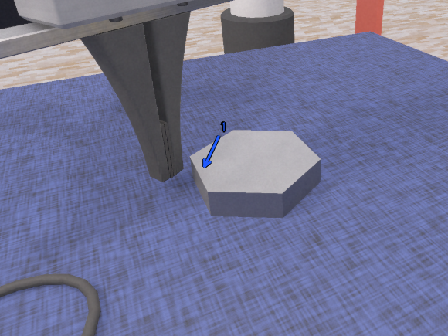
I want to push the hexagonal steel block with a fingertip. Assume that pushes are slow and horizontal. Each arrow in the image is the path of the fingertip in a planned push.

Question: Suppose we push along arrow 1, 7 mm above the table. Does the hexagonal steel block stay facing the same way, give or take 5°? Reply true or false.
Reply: false

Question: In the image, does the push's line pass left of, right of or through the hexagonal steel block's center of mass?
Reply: Left of it

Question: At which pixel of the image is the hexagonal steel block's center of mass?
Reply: (255, 169)

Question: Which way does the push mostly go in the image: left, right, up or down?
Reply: down
